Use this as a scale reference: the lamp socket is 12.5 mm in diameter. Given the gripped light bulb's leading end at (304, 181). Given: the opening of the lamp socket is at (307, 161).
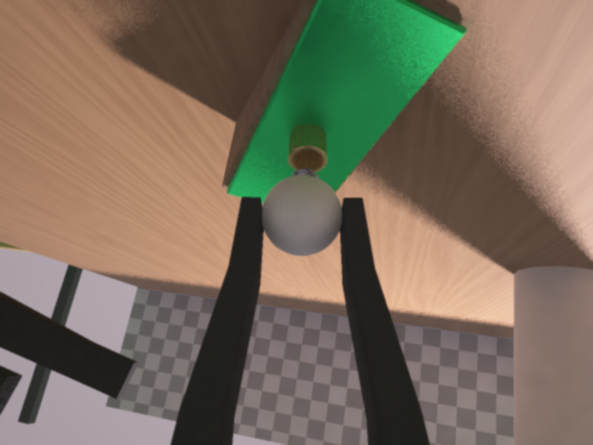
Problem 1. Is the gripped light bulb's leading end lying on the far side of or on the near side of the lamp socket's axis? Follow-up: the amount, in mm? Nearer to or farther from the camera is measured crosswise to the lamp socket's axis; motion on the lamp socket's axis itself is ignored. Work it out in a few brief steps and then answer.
Leading end at (304, 181), lamp socket at (307, 161)
Gap along the axis ≈ 8.6 mm
Pushed straight in, it lands at (305, 165)
Its miss has a component of 4.2 px to the far side
Scale that way ≈ 1.75 px/mm
Offset = 4.2 / 1.75 = 2.4 mm
Answer: far side, 2.4 mm
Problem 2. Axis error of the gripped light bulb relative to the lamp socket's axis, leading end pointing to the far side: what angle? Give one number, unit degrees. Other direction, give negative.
+25
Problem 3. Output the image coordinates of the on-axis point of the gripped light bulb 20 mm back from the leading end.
(302, 205)
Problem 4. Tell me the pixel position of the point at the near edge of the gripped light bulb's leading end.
(305, 167)
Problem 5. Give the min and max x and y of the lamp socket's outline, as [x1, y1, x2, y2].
[291, 149, 323, 171]
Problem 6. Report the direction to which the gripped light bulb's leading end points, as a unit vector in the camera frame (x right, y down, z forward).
[0.05, -0.50, 0.87]
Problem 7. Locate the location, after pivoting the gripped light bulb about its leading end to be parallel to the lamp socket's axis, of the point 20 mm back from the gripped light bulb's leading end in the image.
(304, 223)
